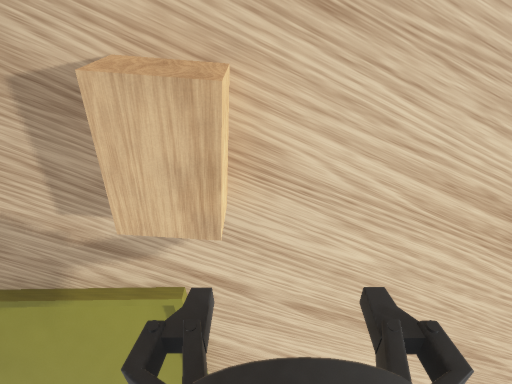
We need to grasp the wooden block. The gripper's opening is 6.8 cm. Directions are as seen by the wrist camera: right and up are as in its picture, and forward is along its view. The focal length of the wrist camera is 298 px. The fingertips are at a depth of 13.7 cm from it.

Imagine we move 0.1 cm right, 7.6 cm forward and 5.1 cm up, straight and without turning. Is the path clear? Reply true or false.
false
